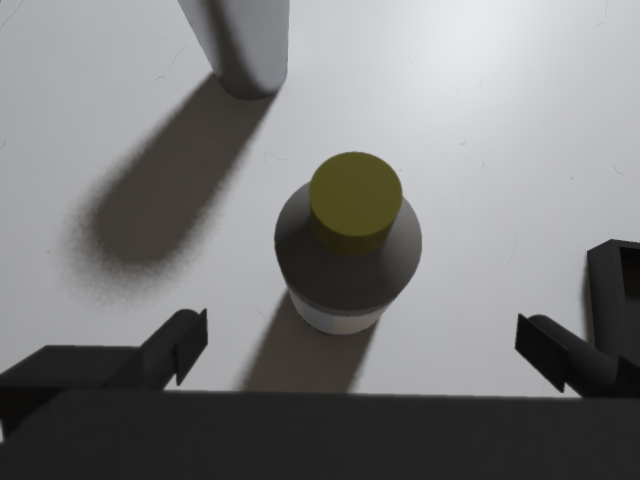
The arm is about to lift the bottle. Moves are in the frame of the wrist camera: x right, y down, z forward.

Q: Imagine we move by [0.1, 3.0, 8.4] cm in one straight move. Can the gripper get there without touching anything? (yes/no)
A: yes

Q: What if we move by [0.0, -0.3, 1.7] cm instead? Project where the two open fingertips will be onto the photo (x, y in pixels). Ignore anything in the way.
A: [220, 308] and [492, 312]

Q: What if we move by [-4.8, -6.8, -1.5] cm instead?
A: [21, 96] and [369, 99]
